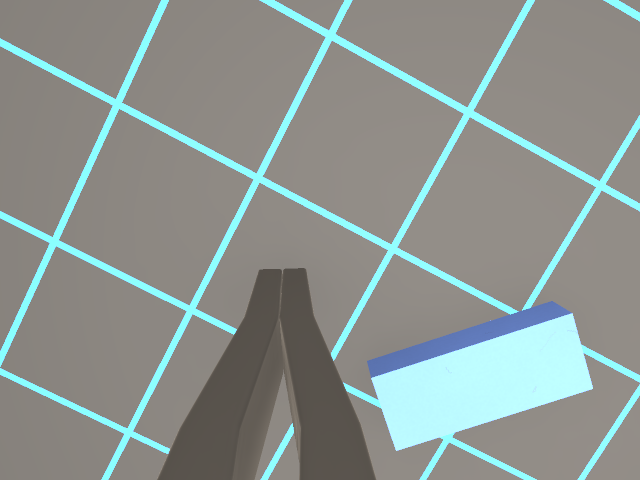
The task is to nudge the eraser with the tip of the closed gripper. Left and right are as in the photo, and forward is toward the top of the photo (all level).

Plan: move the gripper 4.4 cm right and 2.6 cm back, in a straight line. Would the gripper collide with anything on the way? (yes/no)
yes

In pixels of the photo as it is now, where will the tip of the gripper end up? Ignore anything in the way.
(439, 387)

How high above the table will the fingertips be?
0.6 cm
